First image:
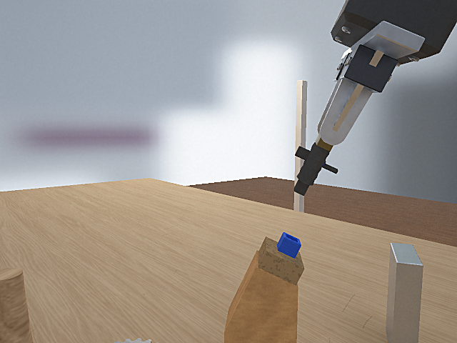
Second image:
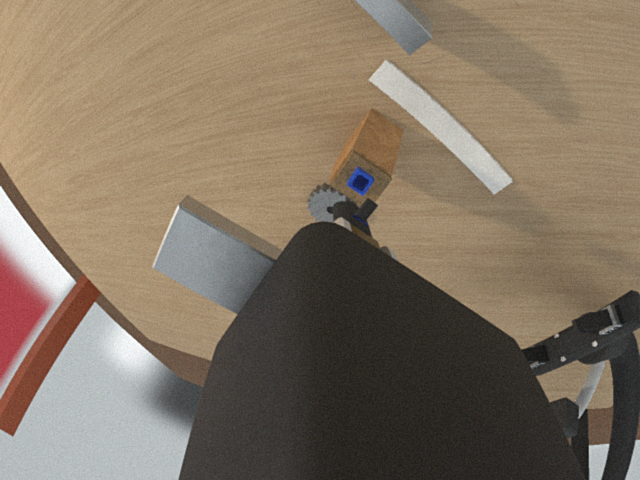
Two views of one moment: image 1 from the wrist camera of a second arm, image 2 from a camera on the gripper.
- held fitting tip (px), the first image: (298, 192)
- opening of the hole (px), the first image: (292, 238)
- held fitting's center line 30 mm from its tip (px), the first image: (321, 148)
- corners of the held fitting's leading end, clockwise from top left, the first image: (293, 188), (304, 193), (304, 196), (293, 191)
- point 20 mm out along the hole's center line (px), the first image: (306, 209)
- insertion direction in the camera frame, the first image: [-0.41, 0.90, 0.14]
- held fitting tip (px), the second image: (348, 207)
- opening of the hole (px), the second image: (360, 183)
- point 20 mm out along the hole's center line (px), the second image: (361, 192)
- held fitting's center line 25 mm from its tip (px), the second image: (353, 230)
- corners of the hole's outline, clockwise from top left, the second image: (358, 173), (370, 181), (362, 192), (351, 184)
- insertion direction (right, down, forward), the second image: [0.10, -0.43, 0.90]
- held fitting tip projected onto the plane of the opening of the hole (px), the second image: (348, 192)
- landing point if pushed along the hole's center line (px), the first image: (279, 231)

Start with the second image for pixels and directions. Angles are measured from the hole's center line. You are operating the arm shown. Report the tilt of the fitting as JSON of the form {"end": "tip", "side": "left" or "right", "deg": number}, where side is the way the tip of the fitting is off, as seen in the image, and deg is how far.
{"end": "tip", "side": "left", "deg": 5}

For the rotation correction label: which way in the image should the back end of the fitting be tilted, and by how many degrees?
Left, 5°

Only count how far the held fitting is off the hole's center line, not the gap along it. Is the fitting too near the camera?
No

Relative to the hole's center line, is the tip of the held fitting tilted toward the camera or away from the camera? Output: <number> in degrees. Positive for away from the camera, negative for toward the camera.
-4

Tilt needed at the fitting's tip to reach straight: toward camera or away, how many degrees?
Away, 4°
